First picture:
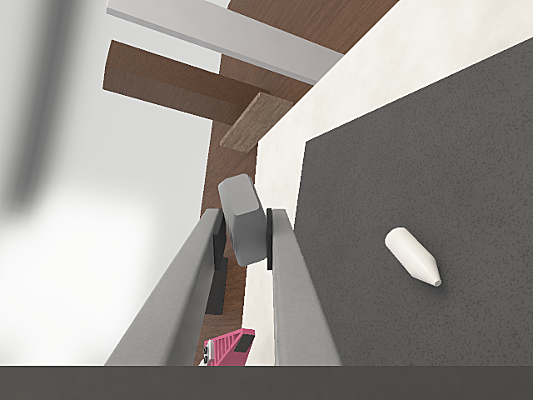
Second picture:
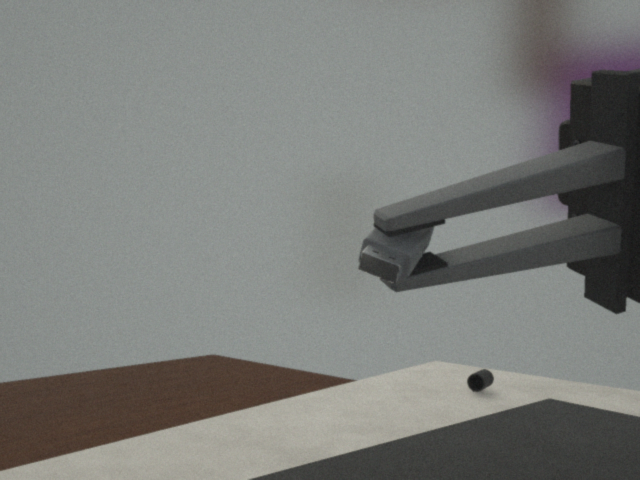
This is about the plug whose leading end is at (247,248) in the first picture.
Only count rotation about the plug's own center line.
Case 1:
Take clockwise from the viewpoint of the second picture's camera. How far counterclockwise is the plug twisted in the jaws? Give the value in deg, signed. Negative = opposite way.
-19.0
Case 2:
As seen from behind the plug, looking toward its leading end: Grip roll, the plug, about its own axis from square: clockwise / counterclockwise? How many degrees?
counterclockwise, 19.0°
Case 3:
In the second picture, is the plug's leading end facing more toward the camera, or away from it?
toward
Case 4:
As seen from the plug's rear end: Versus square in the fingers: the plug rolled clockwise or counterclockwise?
counterclockwise
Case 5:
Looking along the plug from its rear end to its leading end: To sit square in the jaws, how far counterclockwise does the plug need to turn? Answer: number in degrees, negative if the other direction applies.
-19.0
